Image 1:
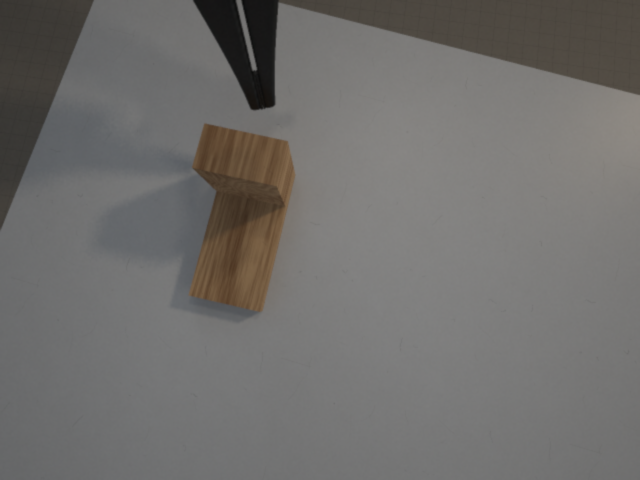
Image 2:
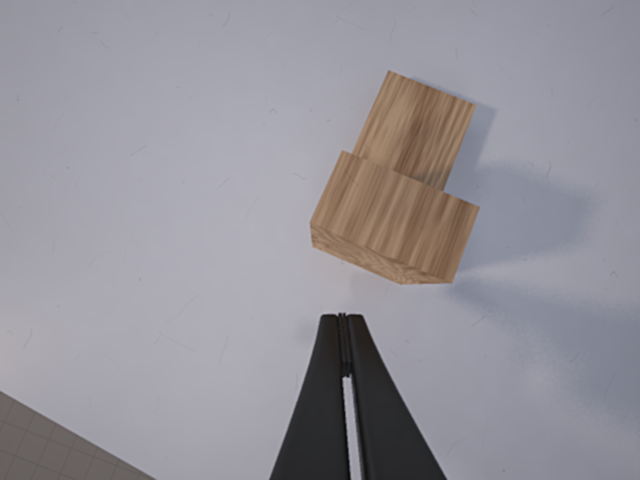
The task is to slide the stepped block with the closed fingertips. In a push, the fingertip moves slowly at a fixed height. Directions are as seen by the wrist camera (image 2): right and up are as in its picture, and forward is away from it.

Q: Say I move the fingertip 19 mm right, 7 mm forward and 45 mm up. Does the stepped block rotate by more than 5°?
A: No

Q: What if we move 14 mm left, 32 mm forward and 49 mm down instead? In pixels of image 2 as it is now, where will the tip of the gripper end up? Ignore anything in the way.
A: (309, 404)

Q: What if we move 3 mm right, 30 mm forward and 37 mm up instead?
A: (344, 229)

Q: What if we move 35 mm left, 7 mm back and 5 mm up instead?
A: (247, 310)

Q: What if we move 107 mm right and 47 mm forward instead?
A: (532, 298)

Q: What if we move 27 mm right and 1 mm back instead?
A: (411, 322)

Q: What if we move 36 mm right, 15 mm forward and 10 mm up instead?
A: (420, 289)
